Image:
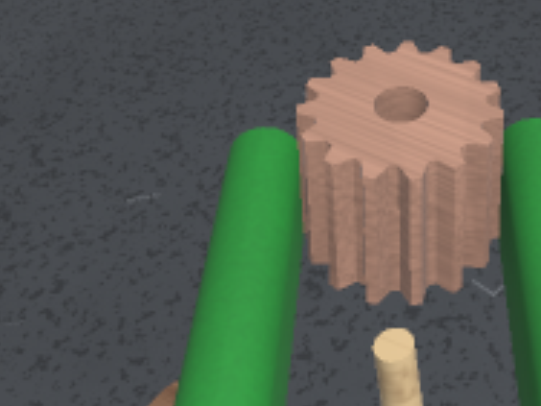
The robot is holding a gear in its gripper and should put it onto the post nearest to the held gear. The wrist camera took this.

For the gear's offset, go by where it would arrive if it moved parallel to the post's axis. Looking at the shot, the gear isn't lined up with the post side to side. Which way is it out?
Right
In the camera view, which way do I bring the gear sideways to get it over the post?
To the left
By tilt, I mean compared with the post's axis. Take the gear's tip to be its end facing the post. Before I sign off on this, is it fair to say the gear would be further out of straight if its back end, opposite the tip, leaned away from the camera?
No
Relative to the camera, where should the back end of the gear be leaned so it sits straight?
Away from the camera
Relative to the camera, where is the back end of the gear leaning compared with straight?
Toward the camera
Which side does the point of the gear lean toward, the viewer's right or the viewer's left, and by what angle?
The viewer's left, 5°
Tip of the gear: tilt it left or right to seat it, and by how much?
Right by 5°
